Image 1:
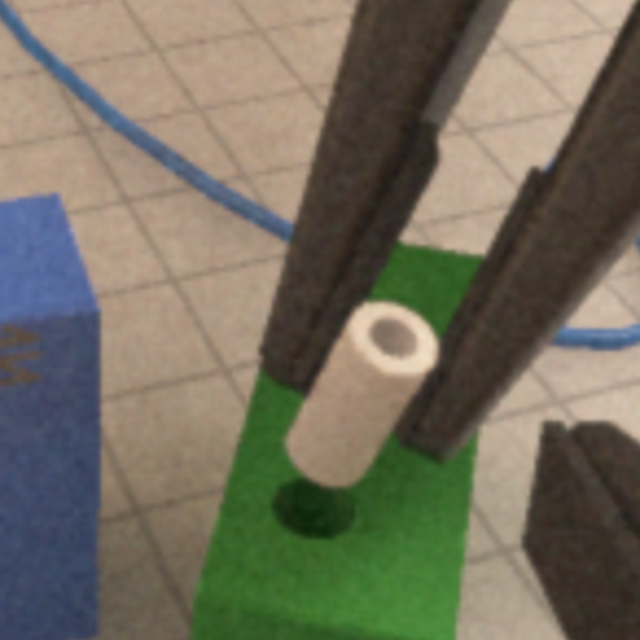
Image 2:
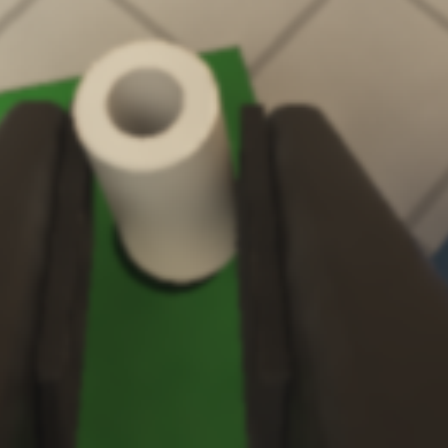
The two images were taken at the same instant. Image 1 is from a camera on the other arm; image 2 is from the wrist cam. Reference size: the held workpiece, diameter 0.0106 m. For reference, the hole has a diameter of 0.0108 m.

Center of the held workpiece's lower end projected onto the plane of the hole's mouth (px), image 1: [319, 498]
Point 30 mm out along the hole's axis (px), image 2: [218, 100]
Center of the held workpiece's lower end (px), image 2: [183, 221]
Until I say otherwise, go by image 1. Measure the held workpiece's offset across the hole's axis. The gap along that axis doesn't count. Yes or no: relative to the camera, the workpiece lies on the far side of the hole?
Yes
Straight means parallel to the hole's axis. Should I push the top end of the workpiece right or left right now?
Left
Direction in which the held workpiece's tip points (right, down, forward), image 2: [0.12, 0.47, 0.87]
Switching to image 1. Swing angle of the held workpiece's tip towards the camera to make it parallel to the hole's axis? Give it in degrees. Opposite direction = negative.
6
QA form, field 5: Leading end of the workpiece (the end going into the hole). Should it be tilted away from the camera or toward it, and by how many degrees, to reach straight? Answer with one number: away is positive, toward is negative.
-6°
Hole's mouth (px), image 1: [313, 507]
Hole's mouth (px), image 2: [170, 236]
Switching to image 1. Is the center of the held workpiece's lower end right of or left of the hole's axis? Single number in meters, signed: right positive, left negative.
0.0006
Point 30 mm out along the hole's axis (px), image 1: [342, 336]
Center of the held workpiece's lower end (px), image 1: [327, 450]
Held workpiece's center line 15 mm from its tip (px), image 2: [160, 149]
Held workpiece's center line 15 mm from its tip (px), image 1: [368, 380]
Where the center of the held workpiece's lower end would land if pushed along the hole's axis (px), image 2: [170, 256]
